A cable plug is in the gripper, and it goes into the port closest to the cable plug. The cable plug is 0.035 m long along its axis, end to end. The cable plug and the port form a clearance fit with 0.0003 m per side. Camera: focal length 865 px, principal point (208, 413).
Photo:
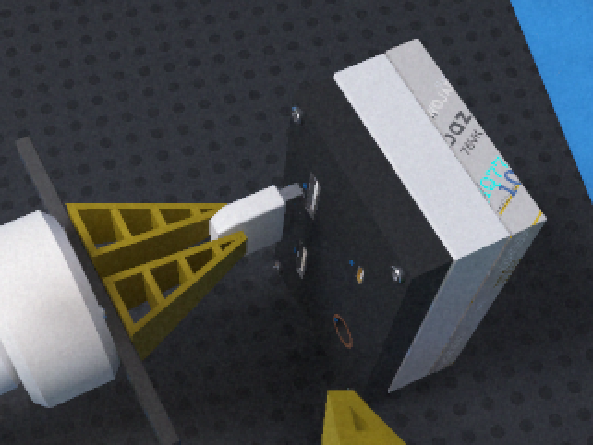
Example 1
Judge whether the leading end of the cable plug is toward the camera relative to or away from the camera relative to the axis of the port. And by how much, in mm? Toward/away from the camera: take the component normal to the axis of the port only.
Away, 0.1 mm
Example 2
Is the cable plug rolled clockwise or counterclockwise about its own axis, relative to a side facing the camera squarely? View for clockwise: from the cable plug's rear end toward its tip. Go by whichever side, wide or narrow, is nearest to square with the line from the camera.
Counterclockwise
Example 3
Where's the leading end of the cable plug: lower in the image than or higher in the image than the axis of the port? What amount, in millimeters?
Lower, 0.2 mm
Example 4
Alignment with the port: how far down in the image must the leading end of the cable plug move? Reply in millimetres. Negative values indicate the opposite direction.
-0.2
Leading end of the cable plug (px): (298, 204)
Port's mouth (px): (312, 197)
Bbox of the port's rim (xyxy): [305, 173, 319, 220]
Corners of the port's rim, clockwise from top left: (311, 173), (319, 186), (313, 220), (305, 208)
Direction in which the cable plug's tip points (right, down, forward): [0.90, -0.41, 0.13]
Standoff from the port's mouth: 6.1 mm
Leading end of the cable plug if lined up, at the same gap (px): (298, 204)
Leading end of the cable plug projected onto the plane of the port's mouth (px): (312, 198)
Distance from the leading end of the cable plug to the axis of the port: 0.2 mm
